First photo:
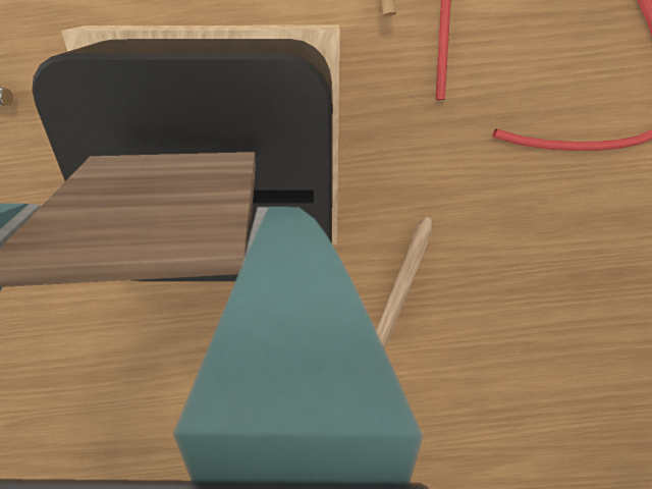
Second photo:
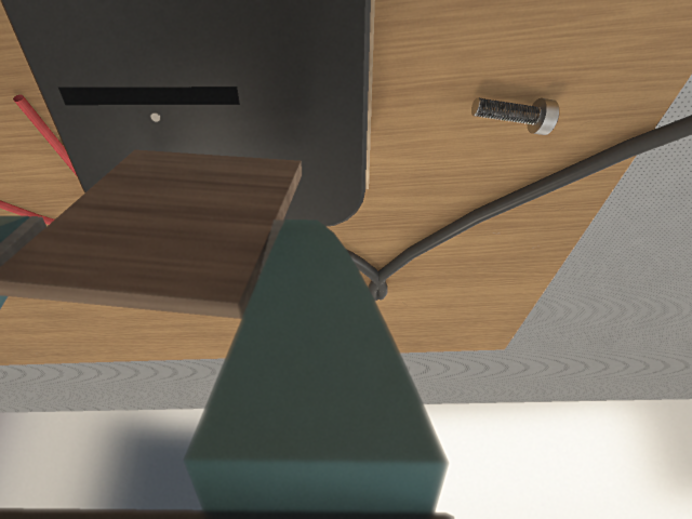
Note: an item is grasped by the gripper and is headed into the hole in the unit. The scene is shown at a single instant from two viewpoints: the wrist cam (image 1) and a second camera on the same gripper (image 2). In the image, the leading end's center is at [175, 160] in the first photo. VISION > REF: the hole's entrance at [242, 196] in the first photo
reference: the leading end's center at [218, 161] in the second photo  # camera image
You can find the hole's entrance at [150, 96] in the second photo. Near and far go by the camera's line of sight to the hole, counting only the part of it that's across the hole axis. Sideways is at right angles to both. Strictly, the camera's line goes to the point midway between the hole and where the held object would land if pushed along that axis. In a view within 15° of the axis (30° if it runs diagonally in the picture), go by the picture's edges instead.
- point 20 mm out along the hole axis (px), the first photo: [228, 233]
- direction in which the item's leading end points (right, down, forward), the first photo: [-0.11, -0.55, 0.83]
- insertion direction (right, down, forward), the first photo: [0.00, -0.55, 0.83]
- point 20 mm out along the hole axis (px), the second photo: [113, 130]
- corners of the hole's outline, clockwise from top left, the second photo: [57, 87], [237, 86], [240, 104], [65, 105]
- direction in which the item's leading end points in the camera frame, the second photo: [0.12, -0.62, 0.77]
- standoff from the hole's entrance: 6.2 mm
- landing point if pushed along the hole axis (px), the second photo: [224, 150]
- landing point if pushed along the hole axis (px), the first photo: [182, 151]
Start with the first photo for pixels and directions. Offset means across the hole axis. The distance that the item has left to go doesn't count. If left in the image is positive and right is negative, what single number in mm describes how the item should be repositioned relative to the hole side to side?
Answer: -19.6 mm
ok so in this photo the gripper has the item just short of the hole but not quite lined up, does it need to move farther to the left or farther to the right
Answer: farther to the right
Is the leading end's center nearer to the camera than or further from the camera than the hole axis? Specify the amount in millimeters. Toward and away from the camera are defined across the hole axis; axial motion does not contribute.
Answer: nearer, 2.9 mm
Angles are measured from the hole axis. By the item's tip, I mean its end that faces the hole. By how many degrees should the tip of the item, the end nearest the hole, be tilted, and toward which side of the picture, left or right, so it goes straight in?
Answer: 5° to the right
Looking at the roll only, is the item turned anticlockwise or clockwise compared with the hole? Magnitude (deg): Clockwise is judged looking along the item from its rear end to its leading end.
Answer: clockwise, 1°
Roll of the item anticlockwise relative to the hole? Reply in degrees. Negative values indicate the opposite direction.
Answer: -1
